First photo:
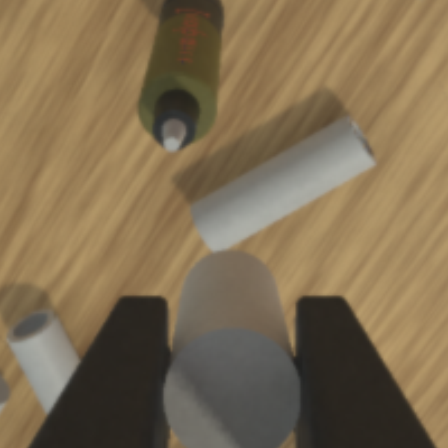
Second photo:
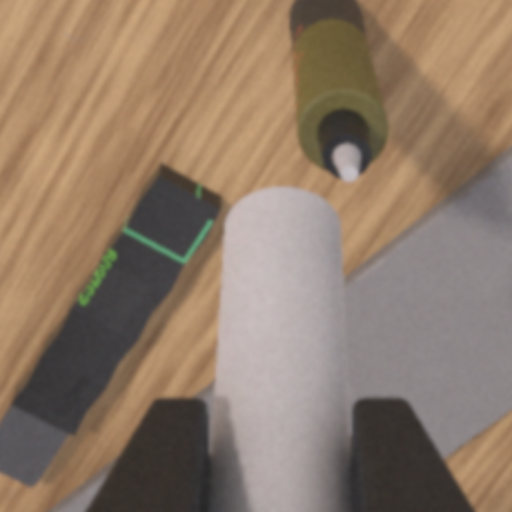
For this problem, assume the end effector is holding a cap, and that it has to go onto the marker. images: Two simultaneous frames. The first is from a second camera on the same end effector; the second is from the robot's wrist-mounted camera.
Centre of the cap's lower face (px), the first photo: (229, 298)
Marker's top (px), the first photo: (171, 144)
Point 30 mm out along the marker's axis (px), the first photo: (158, 226)
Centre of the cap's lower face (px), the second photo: (283, 228)
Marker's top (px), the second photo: (349, 173)
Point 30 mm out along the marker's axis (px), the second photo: (364, 270)
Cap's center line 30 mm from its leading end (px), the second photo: (281, 439)
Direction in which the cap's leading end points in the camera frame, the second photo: [0.01, -0.64, 0.77]
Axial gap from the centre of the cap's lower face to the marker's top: 35 mm
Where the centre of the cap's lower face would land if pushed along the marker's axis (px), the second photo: (280, 120)
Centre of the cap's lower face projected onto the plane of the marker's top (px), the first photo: (232, 190)
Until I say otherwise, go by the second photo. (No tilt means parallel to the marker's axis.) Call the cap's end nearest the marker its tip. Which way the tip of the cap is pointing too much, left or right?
It points too much to the right.
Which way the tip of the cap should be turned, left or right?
It should be turned to the left.
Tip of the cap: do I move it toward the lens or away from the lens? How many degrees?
Away from the lens, 18°
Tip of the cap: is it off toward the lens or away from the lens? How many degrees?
Toward the lens, 18°
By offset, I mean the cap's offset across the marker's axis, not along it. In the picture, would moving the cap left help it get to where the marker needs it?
No
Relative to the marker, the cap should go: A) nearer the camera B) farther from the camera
B
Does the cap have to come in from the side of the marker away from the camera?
No
